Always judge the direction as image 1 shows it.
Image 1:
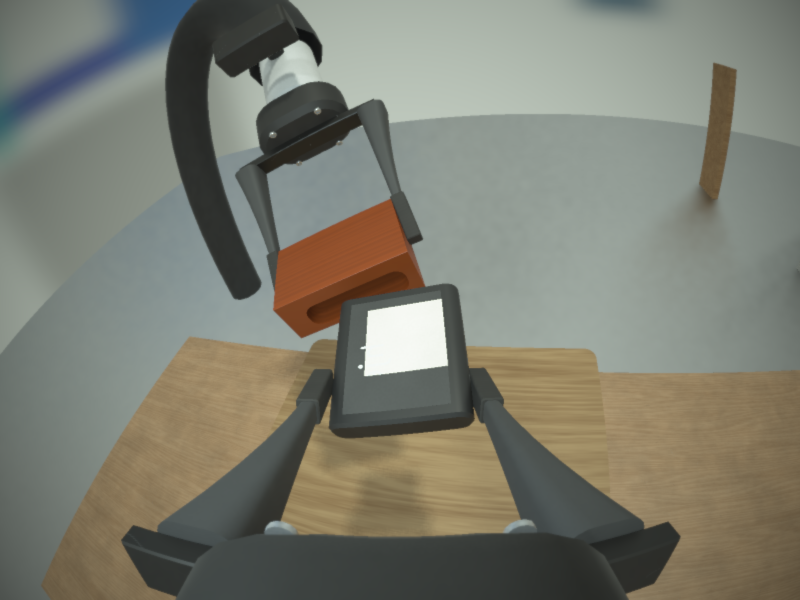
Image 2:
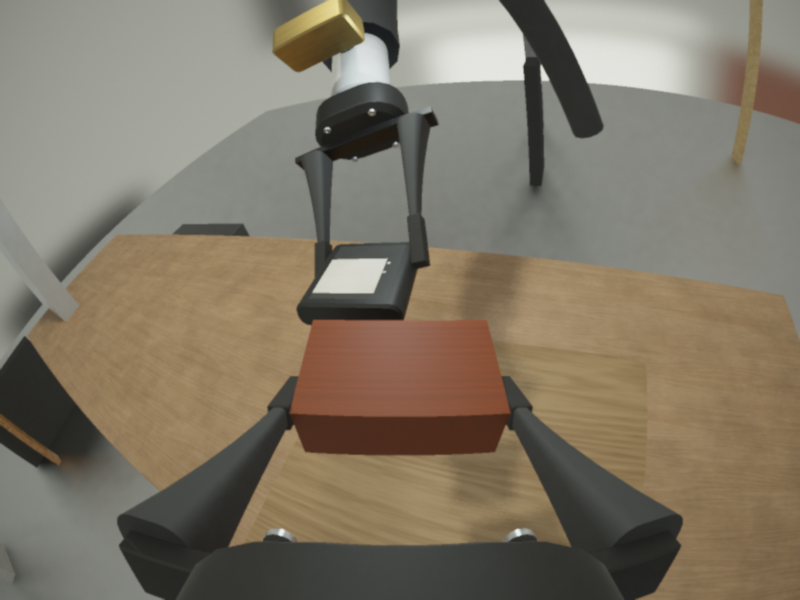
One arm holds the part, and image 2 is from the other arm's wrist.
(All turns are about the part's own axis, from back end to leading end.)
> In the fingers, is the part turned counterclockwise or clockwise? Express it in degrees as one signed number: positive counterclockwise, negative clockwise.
14
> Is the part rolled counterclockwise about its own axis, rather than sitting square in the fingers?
Yes
